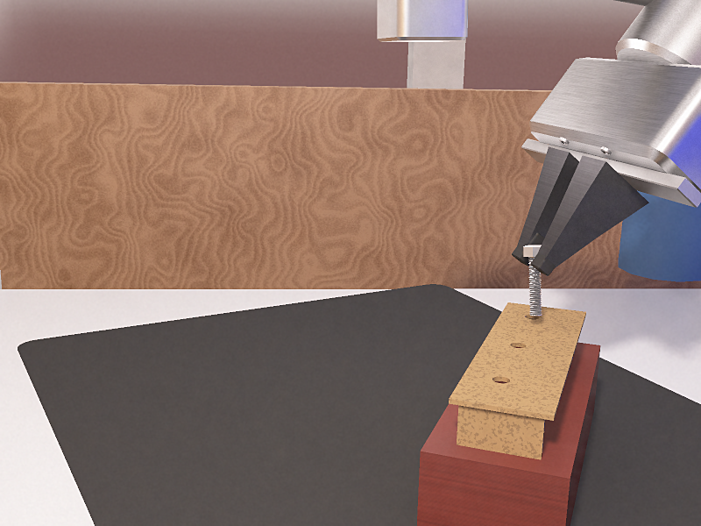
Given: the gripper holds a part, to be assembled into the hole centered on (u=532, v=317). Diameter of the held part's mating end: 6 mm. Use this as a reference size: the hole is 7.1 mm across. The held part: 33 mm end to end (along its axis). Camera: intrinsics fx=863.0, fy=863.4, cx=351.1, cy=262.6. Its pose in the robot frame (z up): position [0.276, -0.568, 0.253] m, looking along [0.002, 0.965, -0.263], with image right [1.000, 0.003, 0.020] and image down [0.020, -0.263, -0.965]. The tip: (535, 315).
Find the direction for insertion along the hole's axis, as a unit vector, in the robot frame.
[0.00, 0.00, -1.00]
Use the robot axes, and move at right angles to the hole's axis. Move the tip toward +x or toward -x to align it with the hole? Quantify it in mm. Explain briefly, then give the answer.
Move to the right ≈ -1.6 mm, along [0.98, -0.22, 0.00]
Move further from the camera ≈ 15.5 mm, along [0.22, 0.98, 0.00]
x: -1.6 × 0.98 + 15.5 × 0.22 = 1.8 mm
So: 1.8 mm +x
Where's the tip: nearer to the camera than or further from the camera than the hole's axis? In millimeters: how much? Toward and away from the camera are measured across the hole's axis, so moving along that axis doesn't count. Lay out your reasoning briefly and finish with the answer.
Tip at (535, 315), hole at (532, 317)
Gap along the axis ≈ 6.2 mm
Pushed straight in, it lands at (534, 327)
Its miss has a component of 10.1 px nearer to the camera
Scale that way ≈ 0.65 px/mm
Offset = 10.1 / 0.65 = 15.5 mm
So: 15.5 mm nearer
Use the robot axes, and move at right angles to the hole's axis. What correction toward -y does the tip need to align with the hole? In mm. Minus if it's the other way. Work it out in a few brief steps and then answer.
Move to the right ≈ -1.6 mm, along [0.98, -0.22, 0.00]
Move further from the camera ≈ 15.5 mm, along [0.22, 0.98, 0.00]
y: -1.6 × -0.22 + 15.5 × 0.98 = 15.5 mm
So: -15.5
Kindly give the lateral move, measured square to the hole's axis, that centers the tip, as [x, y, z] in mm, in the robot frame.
[1.9, 15.5, 0.0]
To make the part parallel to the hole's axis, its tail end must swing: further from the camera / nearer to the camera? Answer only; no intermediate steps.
Nearer
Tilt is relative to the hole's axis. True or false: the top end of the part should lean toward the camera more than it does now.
True
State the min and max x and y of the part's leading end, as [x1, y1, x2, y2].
[529, 314, 541, 316]
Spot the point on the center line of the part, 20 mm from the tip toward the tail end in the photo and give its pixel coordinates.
(534, 273)
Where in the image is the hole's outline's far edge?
(532, 314)
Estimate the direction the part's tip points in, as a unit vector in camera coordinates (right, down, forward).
[0.03, 1.00, 0.07]
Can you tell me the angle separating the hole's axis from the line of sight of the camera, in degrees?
72
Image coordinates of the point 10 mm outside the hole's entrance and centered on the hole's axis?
(533, 297)
